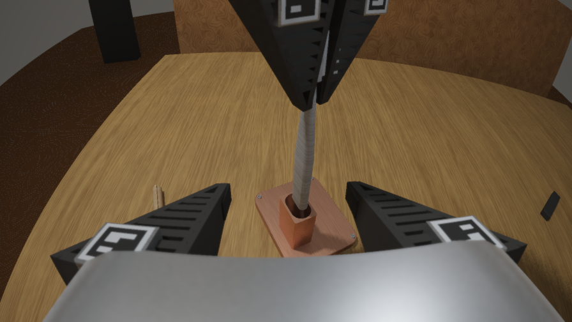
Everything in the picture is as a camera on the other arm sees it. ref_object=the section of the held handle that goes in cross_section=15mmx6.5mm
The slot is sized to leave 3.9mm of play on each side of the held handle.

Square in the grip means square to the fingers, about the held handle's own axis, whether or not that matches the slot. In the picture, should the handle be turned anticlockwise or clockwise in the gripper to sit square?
anticlockwise
